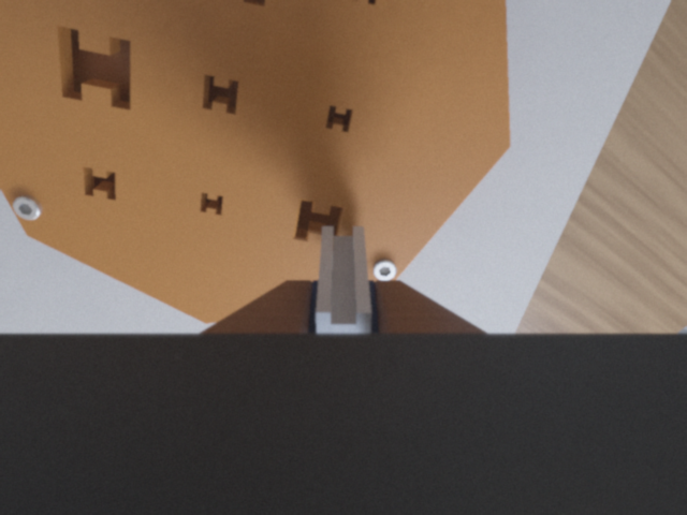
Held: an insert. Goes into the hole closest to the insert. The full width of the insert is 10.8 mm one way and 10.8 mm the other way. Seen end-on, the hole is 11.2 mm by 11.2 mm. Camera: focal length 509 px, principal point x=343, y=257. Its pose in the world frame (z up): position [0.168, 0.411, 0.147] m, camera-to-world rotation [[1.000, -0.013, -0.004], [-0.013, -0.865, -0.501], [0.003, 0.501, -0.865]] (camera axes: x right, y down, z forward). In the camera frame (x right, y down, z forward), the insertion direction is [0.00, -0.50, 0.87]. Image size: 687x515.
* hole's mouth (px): x=318, y=223
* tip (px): x=343, y=244
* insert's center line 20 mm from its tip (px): x=343, y=285
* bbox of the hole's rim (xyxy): [295, 201, 342, 244]
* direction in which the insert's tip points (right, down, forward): [0.00, -0.50, 0.87]
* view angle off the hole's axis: 26°
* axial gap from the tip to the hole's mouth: 0.0037 m
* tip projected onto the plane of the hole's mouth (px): x=343, y=237

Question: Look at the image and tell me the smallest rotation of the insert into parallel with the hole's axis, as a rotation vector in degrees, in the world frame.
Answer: [0, 0, 0]

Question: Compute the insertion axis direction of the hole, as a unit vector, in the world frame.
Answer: [0.00, 0.00, -1.00]

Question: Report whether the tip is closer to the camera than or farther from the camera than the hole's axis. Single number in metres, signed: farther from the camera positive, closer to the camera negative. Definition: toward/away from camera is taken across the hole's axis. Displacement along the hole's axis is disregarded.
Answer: 0.0041

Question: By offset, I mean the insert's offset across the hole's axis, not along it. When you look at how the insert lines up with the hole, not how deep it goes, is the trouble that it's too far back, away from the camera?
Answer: Yes

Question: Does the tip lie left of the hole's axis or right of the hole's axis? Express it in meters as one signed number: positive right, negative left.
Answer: 0.0068

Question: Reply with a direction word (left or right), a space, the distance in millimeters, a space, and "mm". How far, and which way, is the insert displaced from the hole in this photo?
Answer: right 6.8 mm

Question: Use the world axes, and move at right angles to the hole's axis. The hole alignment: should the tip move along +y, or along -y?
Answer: +y

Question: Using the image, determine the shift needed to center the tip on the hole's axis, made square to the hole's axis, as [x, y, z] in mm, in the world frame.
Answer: [-6.5, 4.5, 0.0]

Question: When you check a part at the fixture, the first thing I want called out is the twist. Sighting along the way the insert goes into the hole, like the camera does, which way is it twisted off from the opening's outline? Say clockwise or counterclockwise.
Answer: counterclockwise

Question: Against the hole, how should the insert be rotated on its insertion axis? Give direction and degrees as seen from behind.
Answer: Clockwise 12°

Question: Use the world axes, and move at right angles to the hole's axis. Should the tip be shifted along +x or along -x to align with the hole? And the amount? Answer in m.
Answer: 0.0065 m -x
